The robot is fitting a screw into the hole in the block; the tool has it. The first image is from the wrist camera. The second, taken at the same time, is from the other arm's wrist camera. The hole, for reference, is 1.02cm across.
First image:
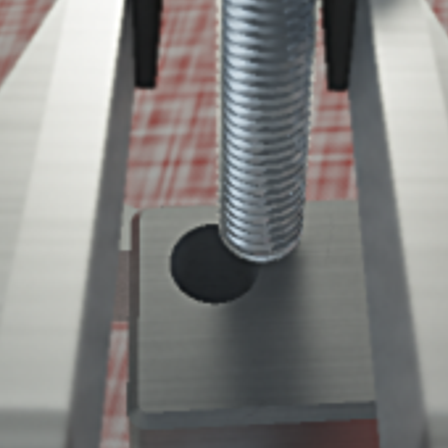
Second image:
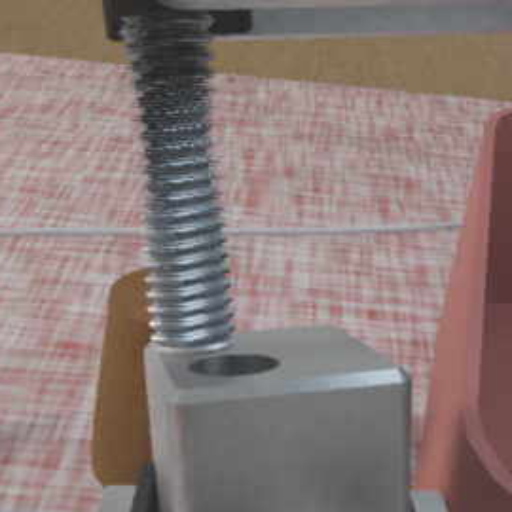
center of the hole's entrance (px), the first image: (215, 262)
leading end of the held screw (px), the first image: (260, 226)
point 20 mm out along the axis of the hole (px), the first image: (216, 148)
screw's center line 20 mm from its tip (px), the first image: (265, 108)
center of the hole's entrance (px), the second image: (234, 364)
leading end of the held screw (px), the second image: (194, 345)
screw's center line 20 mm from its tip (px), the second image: (178, 162)
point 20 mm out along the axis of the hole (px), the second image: (223, 174)
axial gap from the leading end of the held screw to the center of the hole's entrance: 1.3 mm
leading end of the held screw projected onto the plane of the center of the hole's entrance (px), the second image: (195, 357)
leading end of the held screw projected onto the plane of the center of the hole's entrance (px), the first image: (260, 233)

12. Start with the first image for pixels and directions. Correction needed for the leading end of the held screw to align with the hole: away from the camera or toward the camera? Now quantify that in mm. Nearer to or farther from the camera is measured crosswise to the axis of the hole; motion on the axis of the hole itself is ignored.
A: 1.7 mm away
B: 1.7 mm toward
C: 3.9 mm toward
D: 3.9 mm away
C

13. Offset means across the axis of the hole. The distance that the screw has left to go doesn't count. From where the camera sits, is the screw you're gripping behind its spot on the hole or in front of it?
Behind

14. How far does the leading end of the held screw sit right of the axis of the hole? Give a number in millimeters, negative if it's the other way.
+5.0

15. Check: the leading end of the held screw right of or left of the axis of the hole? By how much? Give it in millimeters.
5.0 mm right

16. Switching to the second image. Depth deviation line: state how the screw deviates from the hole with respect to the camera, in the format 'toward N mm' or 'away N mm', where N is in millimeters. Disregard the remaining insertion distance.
away 4.8 mm

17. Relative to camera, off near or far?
Far
